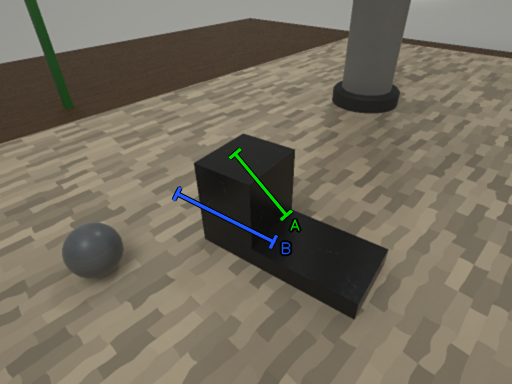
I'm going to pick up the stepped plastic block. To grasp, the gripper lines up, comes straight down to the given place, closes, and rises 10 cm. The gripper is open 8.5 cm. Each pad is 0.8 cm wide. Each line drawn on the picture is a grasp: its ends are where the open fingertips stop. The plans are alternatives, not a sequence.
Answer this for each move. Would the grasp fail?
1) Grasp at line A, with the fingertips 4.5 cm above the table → No.
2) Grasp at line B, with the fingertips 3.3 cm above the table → No.
